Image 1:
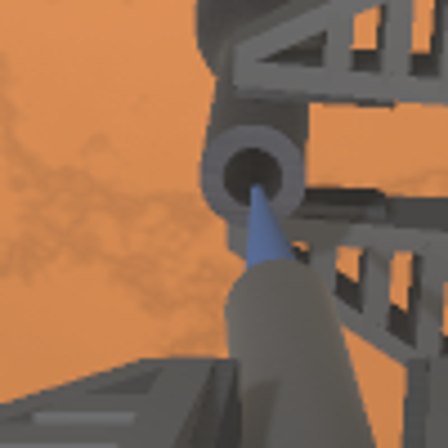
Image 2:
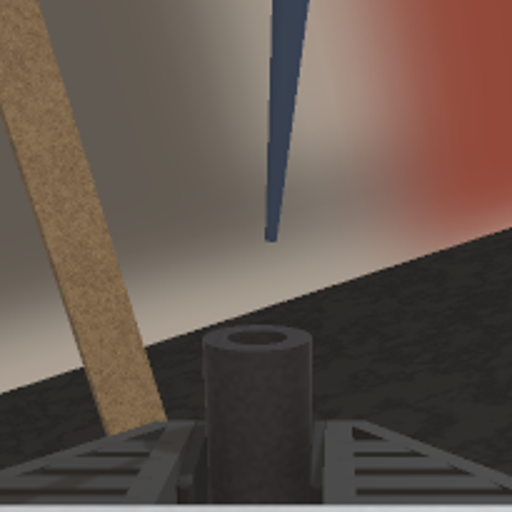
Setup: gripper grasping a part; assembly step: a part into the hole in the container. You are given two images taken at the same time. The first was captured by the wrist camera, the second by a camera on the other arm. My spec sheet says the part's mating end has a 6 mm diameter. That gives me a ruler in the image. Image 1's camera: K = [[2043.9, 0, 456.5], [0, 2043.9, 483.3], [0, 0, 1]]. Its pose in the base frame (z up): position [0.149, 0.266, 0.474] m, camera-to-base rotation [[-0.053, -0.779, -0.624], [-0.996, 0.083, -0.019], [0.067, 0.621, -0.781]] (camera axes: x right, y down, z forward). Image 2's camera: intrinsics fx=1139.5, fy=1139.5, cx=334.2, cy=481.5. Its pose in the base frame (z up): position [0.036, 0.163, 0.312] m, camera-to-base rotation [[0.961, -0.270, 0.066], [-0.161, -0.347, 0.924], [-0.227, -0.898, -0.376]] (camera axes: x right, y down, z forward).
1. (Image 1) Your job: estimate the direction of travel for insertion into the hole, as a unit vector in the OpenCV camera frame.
[-0.06, -0.43, 0.90]
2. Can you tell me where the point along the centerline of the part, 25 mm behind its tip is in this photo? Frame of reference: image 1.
(267, 246)
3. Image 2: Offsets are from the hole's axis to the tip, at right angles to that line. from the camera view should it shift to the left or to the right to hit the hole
to the left
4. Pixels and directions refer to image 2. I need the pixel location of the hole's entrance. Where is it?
(257, 337)
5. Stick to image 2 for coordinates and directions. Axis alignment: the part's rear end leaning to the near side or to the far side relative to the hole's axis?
Near side
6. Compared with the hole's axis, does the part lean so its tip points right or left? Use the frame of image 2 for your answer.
Left
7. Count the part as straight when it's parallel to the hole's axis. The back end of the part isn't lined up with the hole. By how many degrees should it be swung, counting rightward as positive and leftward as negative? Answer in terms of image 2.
-6°
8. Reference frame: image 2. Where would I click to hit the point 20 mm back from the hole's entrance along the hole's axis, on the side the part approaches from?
(252, 139)
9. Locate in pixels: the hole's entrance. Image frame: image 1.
(252, 177)
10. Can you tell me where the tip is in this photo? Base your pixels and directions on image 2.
(270, 240)
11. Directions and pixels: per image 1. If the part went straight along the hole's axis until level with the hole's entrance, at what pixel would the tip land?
(260, 162)
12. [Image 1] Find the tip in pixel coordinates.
(257, 191)
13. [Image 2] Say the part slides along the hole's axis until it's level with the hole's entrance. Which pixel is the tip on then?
(272, 339)
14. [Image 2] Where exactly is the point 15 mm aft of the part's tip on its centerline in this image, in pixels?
(283, 85)
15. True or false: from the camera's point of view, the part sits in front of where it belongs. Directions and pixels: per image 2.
True
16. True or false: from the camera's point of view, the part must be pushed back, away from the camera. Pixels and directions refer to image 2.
True
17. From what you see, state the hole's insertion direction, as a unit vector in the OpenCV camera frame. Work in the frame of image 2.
[0.00, 0.93, 0.36]
